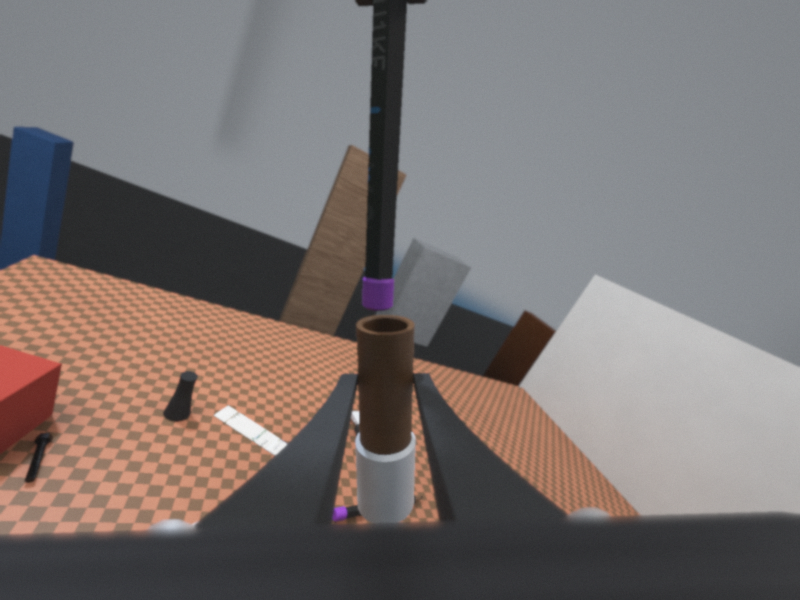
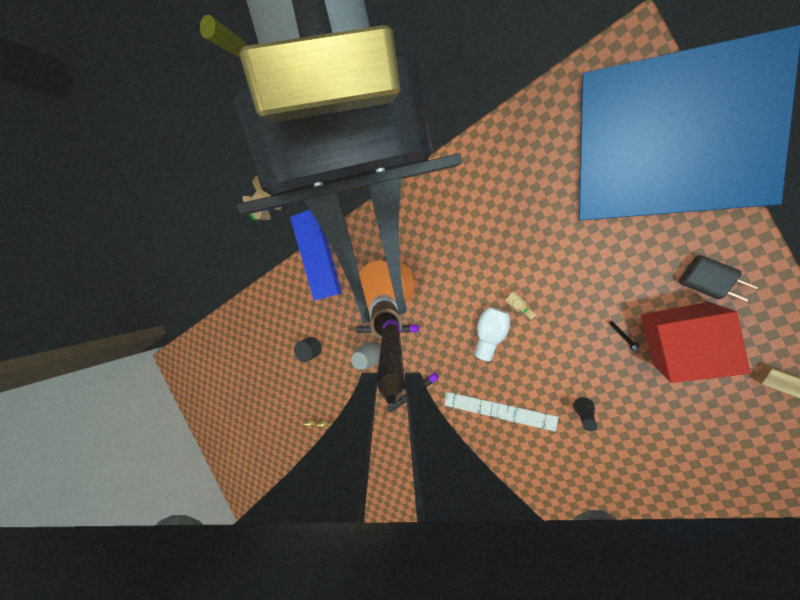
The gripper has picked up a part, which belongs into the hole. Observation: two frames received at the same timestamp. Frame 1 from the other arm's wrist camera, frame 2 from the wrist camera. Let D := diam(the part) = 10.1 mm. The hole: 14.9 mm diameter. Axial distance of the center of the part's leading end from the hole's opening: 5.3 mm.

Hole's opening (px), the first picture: [385, 323]
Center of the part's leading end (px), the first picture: [377, 307]
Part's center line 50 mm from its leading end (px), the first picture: [384, 143]
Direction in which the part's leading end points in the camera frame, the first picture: [-0.06, 0.96, 0.28]
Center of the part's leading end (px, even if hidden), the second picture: [391, 327]
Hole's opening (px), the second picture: [386, 324]
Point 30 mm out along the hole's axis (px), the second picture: [387, 335]
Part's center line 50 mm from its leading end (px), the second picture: [391, 351]
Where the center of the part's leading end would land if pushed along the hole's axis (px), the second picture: [391, 325]
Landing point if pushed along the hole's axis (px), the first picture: [377, 322]
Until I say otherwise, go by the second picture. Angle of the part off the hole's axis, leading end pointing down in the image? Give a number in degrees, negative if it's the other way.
-1
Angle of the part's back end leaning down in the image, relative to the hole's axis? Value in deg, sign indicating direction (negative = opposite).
1
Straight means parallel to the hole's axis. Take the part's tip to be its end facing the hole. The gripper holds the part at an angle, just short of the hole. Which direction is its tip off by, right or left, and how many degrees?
Right, 3 degrees
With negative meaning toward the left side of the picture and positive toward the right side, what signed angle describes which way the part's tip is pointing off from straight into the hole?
+3°
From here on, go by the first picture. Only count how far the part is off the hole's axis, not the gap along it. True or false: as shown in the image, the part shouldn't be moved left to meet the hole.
True
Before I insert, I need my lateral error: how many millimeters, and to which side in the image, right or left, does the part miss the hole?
2.6 mm, left
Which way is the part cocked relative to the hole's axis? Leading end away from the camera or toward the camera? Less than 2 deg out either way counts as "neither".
neither
